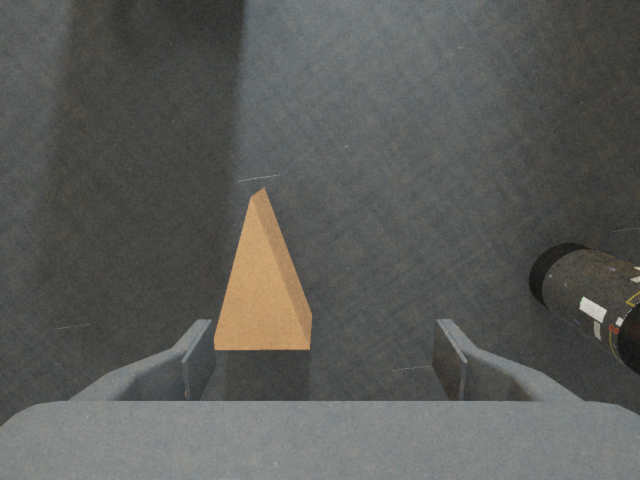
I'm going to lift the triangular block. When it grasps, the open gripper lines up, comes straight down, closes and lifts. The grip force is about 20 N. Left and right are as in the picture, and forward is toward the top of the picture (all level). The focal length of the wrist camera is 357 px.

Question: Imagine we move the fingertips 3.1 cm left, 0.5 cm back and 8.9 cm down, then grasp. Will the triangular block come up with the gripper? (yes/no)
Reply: yes

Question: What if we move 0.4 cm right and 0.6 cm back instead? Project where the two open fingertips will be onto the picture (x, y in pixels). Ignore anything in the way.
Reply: (225, 355) and (442, 355)

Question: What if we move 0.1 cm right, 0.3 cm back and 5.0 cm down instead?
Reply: (243, 297) and (405, 297)

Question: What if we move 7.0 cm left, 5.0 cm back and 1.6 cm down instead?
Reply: (84, 418) and (265, 419)

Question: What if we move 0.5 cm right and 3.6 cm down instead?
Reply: (246, 303) and (422, 303)

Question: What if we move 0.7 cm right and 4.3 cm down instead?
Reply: (253, 297) and (422, 297)

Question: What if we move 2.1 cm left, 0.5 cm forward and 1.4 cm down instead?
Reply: (173, 315) and (374, 315)

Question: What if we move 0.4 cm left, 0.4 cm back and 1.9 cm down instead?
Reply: (219, 327) and (411, 327)

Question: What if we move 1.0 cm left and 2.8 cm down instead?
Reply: (211, 310) and (394, 310)
